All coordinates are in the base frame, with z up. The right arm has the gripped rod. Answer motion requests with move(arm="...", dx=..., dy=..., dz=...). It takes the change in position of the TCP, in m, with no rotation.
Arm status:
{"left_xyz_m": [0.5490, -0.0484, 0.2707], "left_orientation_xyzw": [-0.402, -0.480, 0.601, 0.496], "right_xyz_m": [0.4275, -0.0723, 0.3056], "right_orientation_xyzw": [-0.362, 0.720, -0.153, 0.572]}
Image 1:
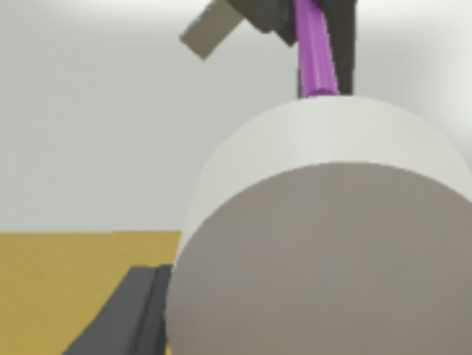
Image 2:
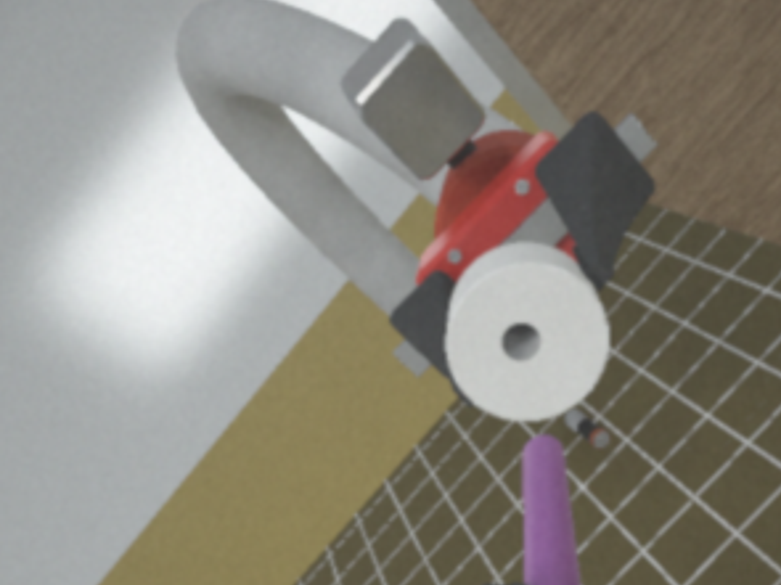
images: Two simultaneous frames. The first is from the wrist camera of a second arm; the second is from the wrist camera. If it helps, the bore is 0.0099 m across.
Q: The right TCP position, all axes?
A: [0.4275, -0.0723, 0.3056]
